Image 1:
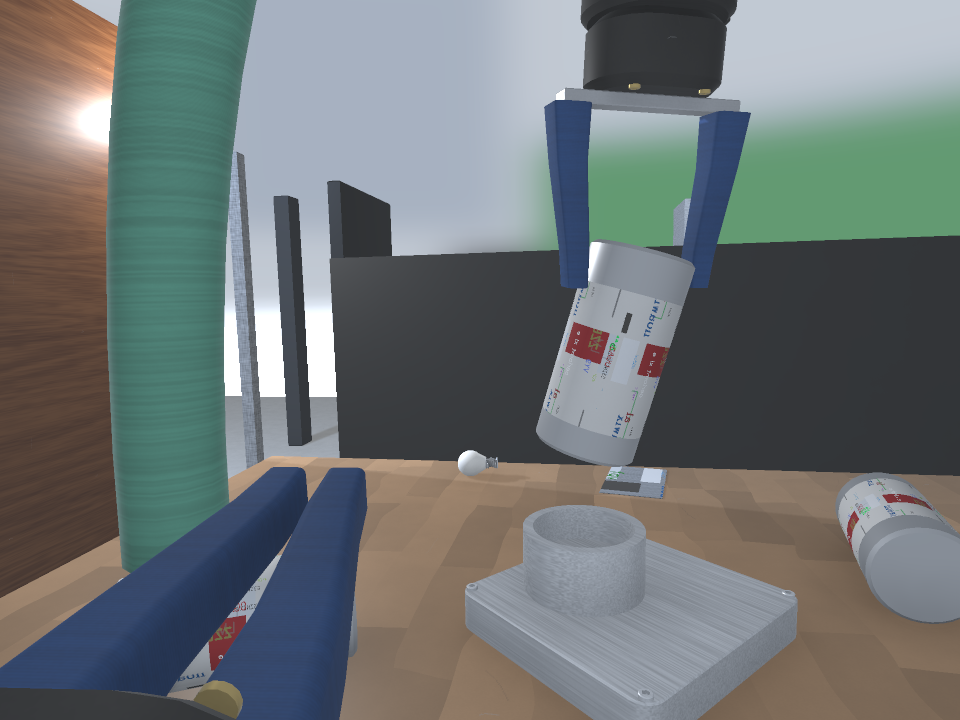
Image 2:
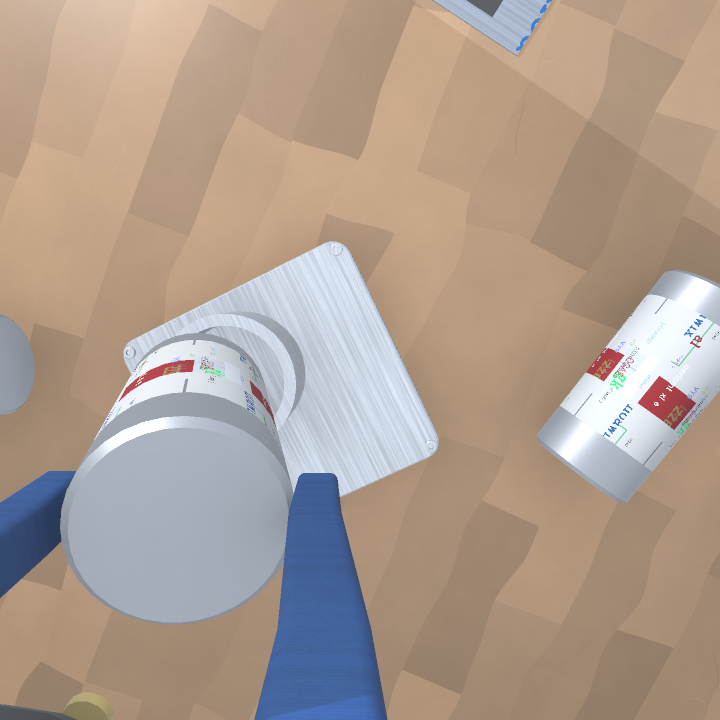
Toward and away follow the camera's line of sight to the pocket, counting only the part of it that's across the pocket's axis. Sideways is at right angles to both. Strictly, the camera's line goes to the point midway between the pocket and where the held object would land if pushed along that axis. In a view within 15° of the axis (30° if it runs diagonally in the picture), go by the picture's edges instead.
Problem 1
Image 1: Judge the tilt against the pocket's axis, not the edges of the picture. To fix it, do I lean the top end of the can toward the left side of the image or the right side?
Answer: Left side
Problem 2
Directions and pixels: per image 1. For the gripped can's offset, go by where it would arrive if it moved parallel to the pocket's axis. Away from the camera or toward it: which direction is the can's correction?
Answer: Toward the camera.
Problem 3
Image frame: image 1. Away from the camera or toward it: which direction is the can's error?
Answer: Away from the camera.
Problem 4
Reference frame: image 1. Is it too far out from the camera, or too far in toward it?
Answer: Too far out from the camera, 1 mm.
